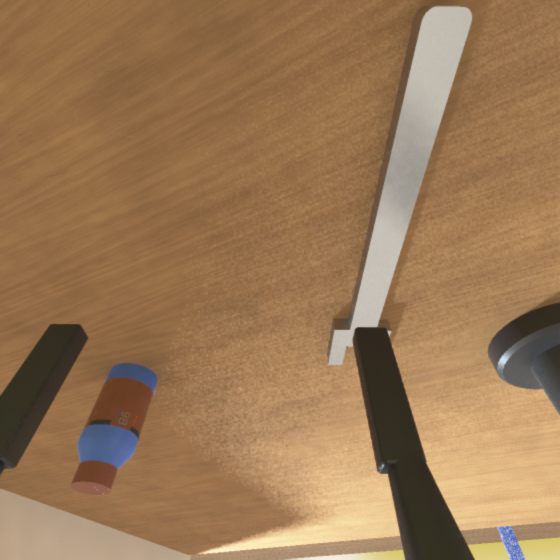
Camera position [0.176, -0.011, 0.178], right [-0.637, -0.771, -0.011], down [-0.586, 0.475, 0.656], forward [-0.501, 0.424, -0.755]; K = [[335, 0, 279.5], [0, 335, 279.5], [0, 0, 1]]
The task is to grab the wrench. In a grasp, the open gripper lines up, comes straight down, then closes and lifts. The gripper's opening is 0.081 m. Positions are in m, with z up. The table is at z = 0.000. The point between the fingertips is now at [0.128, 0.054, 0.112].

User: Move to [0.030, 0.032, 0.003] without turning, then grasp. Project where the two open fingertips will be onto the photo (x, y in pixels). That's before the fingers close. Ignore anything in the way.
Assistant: [312, 265] and [434, 266]

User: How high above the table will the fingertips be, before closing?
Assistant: 0.003 m

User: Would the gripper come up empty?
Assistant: No.
